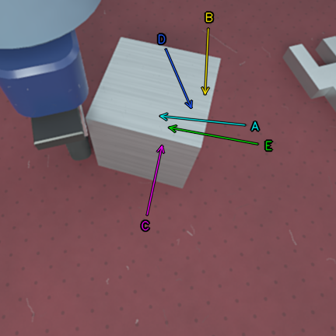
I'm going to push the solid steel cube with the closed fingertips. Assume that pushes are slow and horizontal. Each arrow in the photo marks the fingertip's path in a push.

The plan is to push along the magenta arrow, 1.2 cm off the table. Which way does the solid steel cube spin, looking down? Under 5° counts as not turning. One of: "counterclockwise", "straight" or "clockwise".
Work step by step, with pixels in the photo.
The push goes from (147, 215) to (161, 146).
In the photo, it goes mostly up.
The center of mass is at (153, 117). Projected to the push's height, it's at (151, 131).
The push's line passes right of the center of mass.
Pushing up, right of the center of mass, turns it counterclockwise.
Answer: counterclockwise
